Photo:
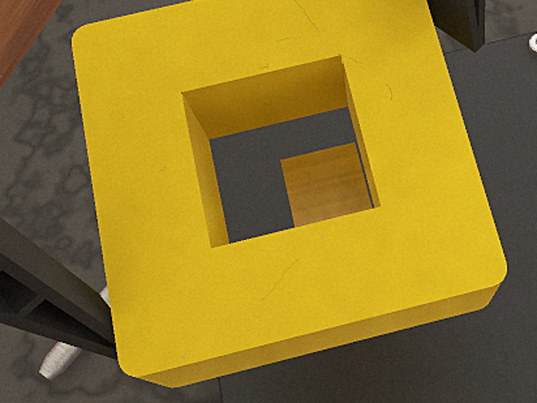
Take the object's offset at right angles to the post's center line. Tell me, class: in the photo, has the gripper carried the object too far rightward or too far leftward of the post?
It has carried it too far leftward.
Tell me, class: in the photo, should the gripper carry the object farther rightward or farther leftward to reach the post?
It should carry it farther rightward.
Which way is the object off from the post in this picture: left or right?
left
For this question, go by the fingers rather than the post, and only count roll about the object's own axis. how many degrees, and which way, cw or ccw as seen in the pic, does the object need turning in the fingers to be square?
30.2° ccw
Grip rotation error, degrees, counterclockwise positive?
-30.2°
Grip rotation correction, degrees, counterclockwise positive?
+30.2°
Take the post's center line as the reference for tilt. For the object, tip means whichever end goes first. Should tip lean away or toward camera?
toward
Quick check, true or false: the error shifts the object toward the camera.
True
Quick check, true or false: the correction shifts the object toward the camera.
False
